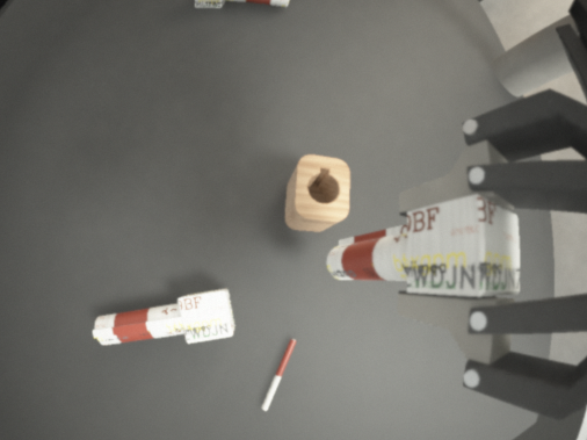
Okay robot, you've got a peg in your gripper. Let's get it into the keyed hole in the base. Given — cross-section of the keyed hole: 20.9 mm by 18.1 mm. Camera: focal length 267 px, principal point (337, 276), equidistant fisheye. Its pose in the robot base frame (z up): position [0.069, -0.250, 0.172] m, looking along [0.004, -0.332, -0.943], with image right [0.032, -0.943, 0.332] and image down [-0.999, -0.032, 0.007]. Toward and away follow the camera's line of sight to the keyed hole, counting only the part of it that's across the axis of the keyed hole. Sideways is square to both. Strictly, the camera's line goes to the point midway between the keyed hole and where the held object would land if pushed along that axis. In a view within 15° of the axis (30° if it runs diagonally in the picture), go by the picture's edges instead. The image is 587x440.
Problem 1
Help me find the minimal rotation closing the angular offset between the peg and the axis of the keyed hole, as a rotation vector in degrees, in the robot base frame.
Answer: [-9, -1, 0]
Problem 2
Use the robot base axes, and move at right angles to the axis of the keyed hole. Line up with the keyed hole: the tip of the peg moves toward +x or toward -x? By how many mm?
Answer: +x, 40.8 mm
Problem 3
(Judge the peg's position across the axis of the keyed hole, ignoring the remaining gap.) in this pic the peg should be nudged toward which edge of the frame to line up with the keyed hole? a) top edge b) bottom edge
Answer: a
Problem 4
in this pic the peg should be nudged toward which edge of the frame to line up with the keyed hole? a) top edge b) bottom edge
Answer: a
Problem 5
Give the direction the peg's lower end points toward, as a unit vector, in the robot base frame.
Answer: [-0.01, 0.16, -0.99]
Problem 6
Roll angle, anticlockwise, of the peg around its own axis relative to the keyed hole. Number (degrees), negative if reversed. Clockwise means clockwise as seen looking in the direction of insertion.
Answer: 0
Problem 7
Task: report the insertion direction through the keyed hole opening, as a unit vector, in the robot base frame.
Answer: [0.00, 0.00, -1.00]
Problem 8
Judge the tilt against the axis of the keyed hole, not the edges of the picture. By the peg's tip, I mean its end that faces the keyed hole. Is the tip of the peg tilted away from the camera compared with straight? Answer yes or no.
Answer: no
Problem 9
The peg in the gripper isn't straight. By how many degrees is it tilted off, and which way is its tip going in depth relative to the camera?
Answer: 8°, tip toward the camera
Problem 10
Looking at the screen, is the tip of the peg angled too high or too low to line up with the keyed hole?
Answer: Too high
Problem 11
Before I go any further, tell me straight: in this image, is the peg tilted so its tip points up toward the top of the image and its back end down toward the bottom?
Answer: Yes
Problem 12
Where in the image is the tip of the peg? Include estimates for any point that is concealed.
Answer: (341, 262)
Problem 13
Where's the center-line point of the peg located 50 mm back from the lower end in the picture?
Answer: (407, 256)
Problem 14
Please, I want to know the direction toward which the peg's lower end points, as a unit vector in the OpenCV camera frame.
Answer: [-0.48, 0.00, 0.88]
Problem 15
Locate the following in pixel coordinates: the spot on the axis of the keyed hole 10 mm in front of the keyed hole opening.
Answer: (329, 182)
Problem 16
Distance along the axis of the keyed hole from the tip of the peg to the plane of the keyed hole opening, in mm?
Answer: 2.5 mm
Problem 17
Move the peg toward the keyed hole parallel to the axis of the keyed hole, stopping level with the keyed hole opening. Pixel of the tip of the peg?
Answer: (339, 263)
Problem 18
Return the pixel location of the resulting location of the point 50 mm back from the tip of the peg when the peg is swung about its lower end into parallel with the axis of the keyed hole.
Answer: (389, 257)
